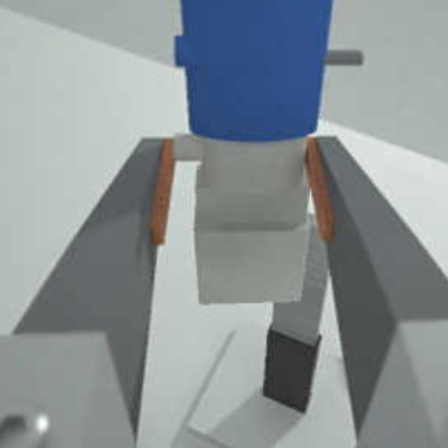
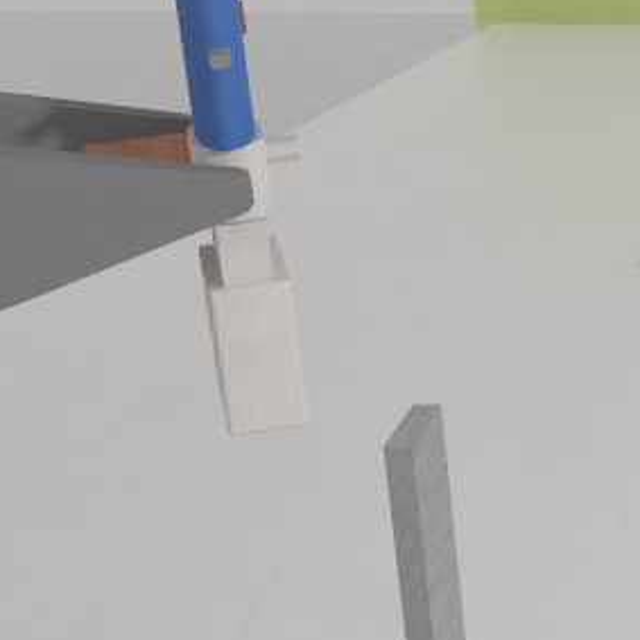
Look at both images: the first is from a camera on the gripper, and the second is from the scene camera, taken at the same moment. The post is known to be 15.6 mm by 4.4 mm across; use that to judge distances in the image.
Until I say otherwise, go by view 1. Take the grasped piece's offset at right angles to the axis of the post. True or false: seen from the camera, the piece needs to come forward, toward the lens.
False
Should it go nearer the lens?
No
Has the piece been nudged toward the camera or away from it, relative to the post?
Toward it
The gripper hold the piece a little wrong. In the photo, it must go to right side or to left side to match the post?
Right side
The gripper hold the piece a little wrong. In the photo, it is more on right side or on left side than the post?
Left side
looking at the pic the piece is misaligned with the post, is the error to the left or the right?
to the left
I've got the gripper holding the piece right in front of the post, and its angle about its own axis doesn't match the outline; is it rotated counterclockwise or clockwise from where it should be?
It's rotated 26.4° counterclockwise from where it should be.
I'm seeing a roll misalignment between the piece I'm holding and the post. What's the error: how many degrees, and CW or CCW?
26.4° CCW
